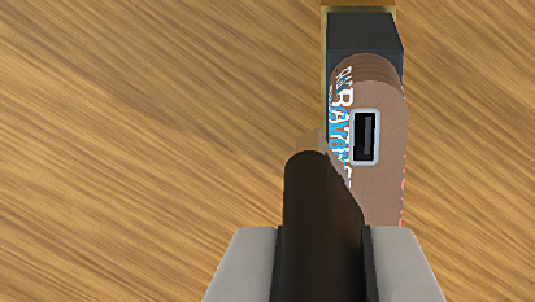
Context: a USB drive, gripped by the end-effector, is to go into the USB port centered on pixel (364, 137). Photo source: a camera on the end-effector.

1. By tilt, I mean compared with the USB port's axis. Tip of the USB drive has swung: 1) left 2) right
1

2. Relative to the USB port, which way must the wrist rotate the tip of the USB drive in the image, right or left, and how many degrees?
Right, 2 degrees

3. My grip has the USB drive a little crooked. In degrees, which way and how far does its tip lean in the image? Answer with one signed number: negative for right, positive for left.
2°

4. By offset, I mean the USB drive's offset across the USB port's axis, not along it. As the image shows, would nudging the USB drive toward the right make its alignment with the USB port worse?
No

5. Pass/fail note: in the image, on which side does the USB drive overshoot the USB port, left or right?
Left

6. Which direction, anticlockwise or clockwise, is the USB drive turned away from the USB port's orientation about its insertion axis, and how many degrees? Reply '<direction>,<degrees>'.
anticlockwise,29

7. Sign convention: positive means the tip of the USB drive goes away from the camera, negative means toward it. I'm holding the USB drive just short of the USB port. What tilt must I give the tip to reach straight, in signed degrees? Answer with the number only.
3

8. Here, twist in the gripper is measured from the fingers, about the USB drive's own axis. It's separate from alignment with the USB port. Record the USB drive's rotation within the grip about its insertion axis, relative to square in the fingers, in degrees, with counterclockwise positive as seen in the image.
+29°

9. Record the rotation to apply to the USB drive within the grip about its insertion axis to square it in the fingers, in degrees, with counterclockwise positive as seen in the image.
-29°

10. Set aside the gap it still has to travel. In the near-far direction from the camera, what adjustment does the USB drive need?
Move it farther from the camera.

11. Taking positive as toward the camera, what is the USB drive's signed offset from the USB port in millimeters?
+11 mm

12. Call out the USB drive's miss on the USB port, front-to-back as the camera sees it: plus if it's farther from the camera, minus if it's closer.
-11 mm
